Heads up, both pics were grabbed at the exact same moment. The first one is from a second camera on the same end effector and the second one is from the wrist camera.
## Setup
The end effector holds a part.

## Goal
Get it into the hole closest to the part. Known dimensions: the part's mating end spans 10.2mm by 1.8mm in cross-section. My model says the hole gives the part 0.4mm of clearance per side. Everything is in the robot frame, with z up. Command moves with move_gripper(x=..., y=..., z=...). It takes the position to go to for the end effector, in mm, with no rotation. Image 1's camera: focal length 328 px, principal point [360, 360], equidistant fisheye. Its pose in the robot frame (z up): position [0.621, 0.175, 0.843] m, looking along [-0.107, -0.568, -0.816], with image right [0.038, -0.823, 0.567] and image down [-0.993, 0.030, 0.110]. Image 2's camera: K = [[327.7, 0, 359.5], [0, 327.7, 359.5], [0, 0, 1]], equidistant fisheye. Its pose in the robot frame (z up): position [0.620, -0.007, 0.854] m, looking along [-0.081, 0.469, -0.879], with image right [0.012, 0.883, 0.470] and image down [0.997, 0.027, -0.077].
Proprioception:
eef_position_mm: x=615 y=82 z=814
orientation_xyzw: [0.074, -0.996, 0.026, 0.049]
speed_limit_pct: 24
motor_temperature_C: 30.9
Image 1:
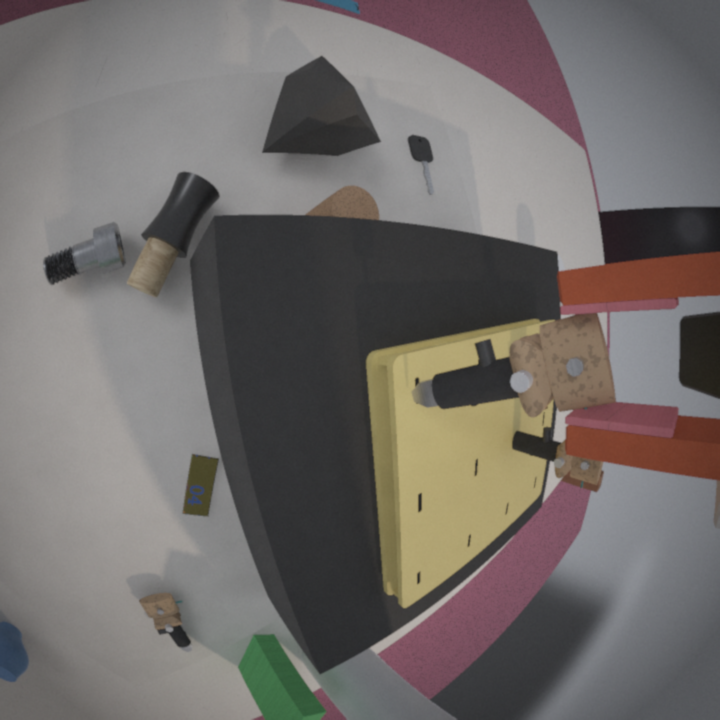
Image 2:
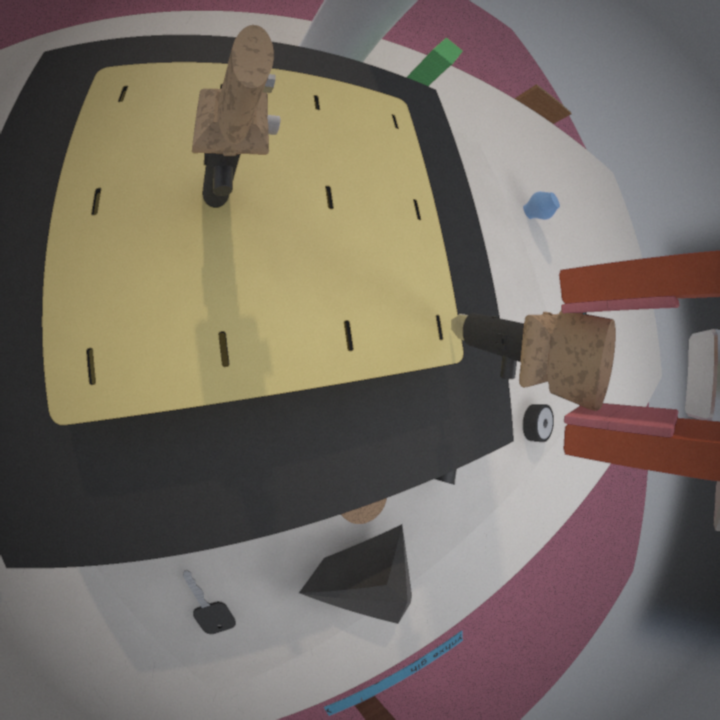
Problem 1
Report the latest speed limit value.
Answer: 24%

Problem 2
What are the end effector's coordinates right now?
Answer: x=615 y=82 z=814

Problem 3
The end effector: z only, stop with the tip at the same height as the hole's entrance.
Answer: move_gripper(x=615, y=82, z=811)
